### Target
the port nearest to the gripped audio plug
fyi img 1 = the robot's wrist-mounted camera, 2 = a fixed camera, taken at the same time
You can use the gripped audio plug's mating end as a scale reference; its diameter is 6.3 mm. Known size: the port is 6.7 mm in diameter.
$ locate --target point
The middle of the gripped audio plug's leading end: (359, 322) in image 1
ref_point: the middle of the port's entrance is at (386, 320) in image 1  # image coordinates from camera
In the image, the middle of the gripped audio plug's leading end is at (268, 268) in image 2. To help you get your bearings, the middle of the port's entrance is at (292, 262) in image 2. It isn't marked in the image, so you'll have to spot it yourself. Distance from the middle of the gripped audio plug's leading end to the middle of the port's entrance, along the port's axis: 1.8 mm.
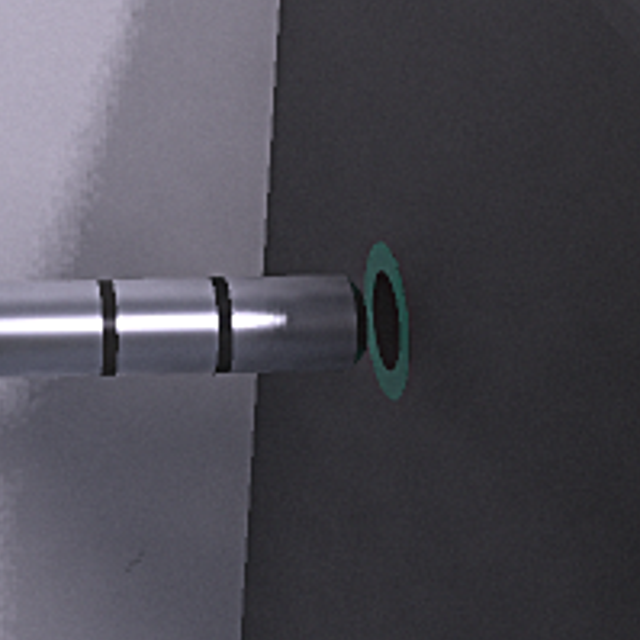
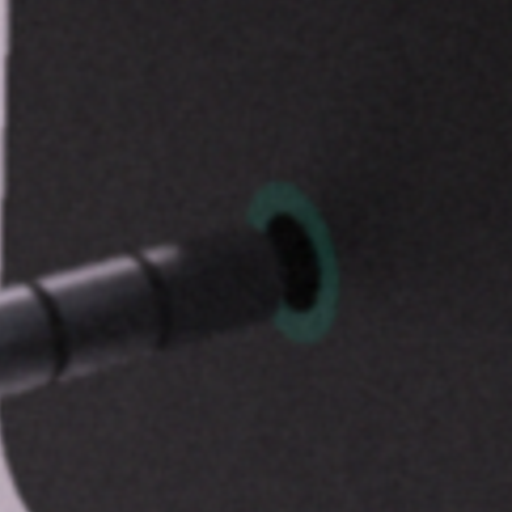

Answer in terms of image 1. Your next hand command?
It's lined up and straight, so push it straight in.
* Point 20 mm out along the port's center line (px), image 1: (88, 337)
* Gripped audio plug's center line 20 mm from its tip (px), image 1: (60, 328)
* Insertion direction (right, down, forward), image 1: [1.00, -0.05, 0.02]
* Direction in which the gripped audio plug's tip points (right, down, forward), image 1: [1.00, -0.02, 0.01]
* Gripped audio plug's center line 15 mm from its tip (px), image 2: (63, 325)
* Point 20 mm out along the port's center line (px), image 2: (21, 331)
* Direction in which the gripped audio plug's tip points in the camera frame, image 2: [0.87, -0.25, 0.43]
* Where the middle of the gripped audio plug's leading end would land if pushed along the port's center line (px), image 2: (292, 262)
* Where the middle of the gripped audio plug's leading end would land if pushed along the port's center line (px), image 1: (386, 320)
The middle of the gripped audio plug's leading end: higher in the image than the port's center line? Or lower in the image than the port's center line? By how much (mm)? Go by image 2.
0 mm
